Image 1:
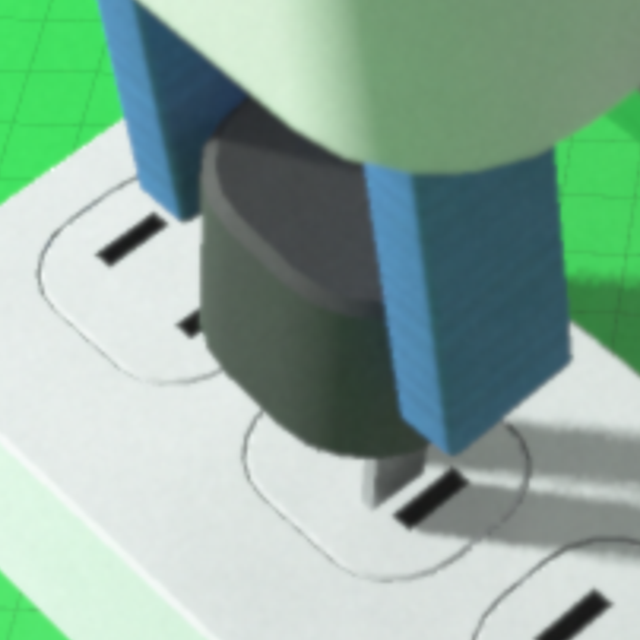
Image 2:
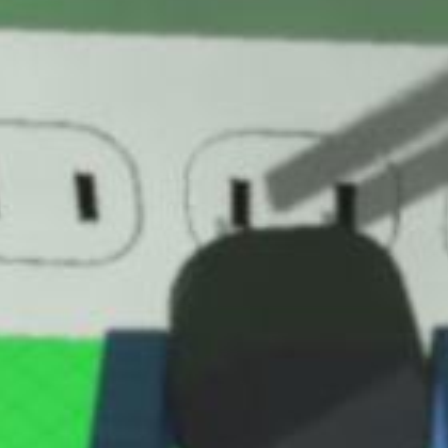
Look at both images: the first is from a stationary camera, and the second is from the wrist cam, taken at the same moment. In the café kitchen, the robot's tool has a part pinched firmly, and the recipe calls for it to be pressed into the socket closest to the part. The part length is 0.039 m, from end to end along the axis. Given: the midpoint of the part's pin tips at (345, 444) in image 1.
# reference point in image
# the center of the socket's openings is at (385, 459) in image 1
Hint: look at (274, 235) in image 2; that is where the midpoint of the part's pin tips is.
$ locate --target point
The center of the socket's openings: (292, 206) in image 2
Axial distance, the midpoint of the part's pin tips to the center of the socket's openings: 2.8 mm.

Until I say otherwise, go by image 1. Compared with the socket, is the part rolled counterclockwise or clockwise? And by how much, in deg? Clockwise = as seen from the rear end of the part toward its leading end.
Counterclockwise, 1°
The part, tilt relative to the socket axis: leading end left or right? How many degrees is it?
Left, 10°
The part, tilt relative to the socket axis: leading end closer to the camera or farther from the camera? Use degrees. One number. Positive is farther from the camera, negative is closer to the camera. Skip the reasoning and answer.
+5
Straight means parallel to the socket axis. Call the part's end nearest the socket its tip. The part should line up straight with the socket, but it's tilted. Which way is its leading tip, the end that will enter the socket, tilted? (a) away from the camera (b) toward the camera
a
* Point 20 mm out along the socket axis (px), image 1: (353, 323)
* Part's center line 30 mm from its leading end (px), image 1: (360, 243)
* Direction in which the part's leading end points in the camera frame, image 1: [-0.11, 0.66, 0.74]
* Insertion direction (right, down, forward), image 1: [0.08, 0.69, 0.72]
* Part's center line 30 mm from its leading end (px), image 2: (298, 379)
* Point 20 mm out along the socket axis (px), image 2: (281, 310)
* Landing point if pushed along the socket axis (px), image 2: (275, 221)
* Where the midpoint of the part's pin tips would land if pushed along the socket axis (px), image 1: (350, 462)
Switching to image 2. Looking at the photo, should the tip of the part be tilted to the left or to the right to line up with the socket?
To the right.
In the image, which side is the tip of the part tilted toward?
Left
